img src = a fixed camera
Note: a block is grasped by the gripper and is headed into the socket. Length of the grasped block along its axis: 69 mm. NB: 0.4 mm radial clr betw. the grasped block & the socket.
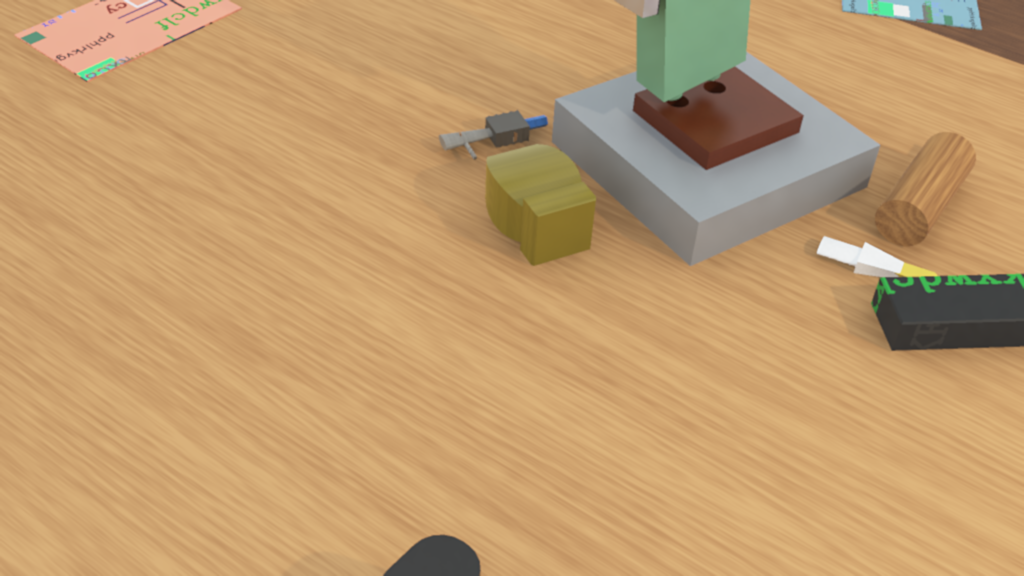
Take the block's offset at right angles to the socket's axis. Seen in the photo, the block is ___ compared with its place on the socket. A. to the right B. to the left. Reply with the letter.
B

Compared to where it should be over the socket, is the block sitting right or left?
left

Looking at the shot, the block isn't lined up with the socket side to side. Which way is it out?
Left

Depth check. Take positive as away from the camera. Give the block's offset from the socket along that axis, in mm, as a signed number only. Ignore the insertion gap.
-1.7

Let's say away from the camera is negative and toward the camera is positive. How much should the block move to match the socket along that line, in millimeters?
-1.7 mm

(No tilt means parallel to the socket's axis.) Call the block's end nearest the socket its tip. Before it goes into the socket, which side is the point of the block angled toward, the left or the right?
It's angled toward the right.

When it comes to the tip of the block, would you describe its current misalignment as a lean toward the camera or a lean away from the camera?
Away

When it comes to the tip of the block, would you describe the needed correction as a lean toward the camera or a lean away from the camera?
Toward
